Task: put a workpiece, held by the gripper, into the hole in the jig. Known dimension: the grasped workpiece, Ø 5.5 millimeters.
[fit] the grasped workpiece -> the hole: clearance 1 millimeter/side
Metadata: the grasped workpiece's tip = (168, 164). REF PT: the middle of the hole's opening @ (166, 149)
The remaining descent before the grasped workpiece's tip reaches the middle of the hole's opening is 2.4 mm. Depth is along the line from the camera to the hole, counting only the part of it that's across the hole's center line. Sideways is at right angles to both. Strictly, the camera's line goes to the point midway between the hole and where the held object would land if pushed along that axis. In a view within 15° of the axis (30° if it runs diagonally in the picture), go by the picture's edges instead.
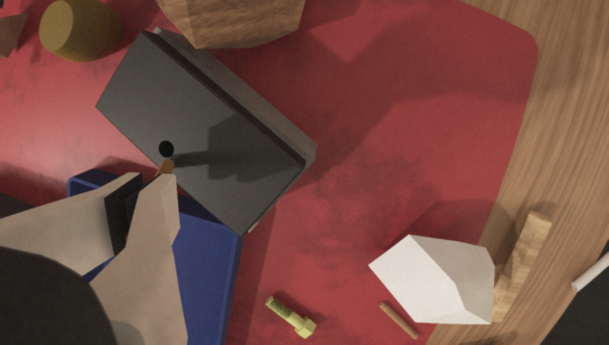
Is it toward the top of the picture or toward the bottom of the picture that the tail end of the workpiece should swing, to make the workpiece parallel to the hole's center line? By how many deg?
Up, 19°
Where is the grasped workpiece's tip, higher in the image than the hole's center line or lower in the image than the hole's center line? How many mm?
Lower, 6.3 mm
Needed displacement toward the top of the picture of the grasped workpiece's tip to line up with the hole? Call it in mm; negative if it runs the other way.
6.3
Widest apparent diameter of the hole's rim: 18 px
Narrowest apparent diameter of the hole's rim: 15 px
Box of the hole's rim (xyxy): [158, 140, 174, 157]
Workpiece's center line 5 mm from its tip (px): (165, 170)
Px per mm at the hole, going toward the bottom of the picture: 2.4
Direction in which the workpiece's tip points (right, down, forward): [-0.10, -0.51, 0.85]
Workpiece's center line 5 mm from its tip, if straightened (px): (162, 167)
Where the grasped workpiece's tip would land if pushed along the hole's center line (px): (170, 163)
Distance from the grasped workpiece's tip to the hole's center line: 6.4 mm
